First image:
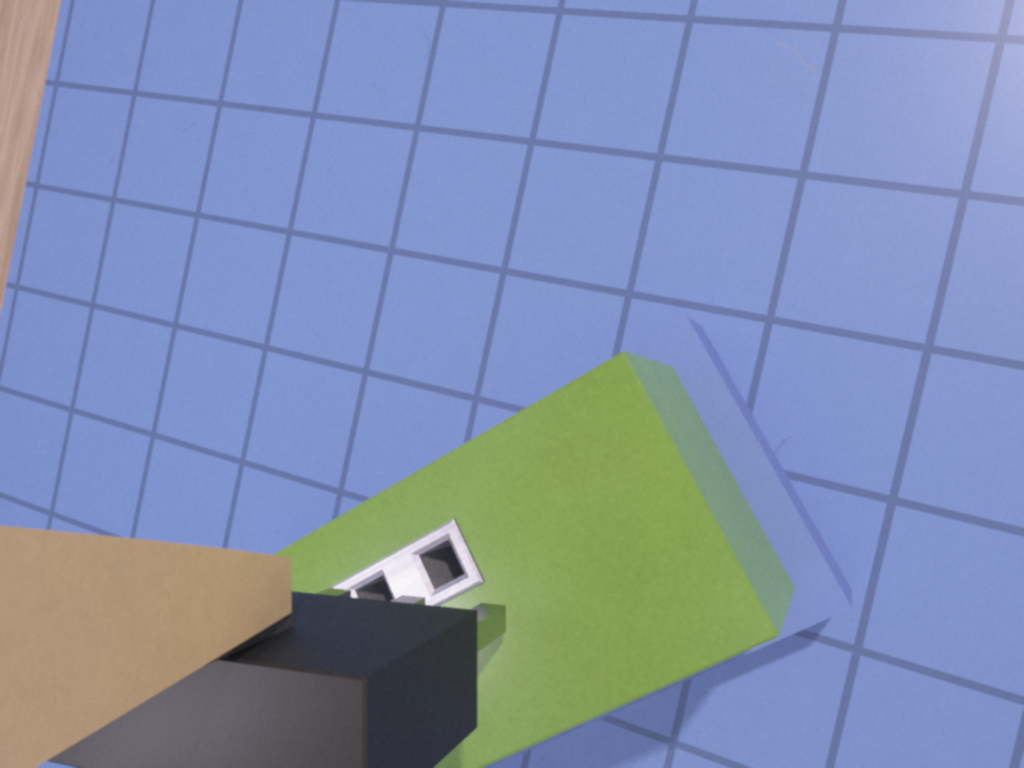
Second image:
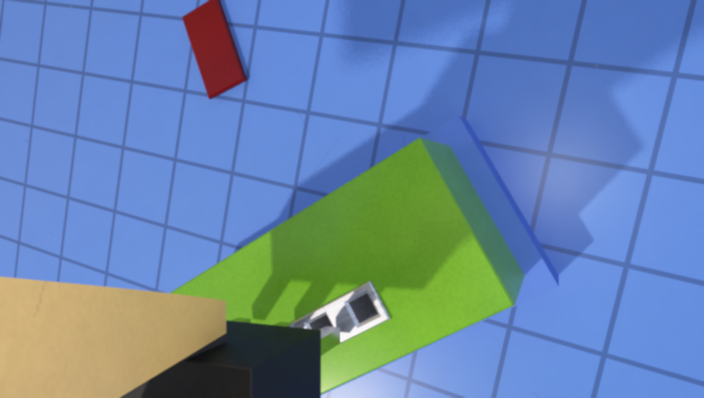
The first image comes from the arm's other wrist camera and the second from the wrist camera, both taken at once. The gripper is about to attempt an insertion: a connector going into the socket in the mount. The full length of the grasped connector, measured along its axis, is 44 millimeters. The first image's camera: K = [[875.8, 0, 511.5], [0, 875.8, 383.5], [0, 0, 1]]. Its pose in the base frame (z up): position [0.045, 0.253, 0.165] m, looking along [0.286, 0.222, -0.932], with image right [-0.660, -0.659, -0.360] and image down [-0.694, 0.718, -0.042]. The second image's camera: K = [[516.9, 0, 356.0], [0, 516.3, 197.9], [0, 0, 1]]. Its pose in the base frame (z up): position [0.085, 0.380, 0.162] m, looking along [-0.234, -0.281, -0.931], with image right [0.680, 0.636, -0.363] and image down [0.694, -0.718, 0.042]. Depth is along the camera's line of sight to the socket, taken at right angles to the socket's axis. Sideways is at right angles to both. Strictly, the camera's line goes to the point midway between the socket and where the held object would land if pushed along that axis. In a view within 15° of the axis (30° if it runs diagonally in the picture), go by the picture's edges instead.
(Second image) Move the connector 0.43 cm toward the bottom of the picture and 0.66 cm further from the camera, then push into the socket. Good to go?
Not yet. That move goes the wrong way. Roll the connector 29 degrees anticlockwise, as seen from its rear end. Move the connector 0.43 cm toward the bottom of the picture and 0.66 cm nearer to the camera. Then push it straight in.
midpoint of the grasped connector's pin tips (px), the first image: (414, 608)
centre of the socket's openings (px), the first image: (373, 600)
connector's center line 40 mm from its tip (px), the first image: (222, 707)
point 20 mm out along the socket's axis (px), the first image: (292, 630)
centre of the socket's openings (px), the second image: (321, 330)
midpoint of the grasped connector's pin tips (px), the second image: (287, 329)
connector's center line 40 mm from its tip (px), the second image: (170, 386)
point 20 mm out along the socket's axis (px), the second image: (279, 357)
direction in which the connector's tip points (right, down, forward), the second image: [0.36, 0.00, 0.93]
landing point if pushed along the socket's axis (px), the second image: (292, 326)
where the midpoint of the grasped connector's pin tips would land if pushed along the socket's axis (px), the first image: (422, 605)

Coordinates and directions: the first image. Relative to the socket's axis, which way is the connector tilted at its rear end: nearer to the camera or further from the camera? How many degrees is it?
further, 1 degree

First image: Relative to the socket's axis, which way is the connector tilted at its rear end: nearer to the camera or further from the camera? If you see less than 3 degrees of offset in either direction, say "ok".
ok
